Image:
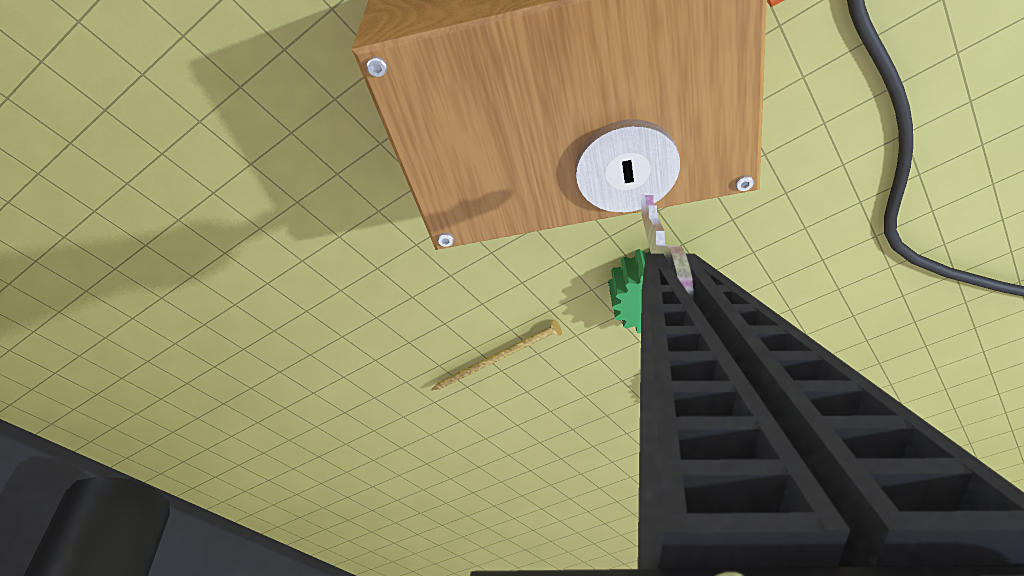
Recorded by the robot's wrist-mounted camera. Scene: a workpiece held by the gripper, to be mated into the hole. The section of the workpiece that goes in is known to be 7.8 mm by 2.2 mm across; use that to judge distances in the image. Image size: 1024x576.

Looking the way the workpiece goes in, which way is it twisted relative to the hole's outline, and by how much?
Clockwise, 14°

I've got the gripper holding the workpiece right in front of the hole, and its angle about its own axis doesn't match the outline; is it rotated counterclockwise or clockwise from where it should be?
It's rotated 14° clockwise from where it should be.

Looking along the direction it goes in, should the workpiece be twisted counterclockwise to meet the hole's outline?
Yes.

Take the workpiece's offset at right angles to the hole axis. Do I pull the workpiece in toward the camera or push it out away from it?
Push it out away from the camera, 6 mm.

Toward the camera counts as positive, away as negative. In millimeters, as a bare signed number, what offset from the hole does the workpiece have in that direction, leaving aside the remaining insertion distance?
6

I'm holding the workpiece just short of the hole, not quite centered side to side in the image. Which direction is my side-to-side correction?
Leftward.
